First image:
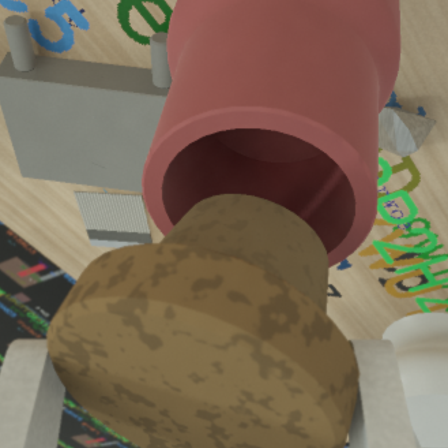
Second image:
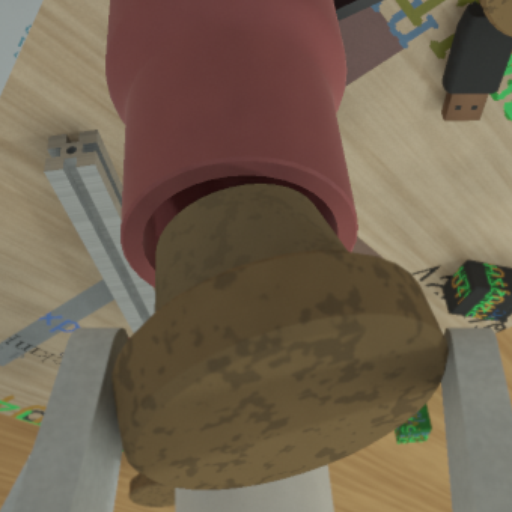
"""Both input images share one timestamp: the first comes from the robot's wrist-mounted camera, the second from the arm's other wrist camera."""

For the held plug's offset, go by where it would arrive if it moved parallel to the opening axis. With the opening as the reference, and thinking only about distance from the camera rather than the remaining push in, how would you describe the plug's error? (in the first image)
Further from the camera than the target
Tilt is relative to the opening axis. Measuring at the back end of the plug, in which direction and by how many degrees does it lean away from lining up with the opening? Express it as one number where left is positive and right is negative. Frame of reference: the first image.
+10°
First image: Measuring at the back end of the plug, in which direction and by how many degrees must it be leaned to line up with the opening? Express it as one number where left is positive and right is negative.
-10°
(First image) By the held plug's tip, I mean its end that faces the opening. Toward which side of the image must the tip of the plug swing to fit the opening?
Left
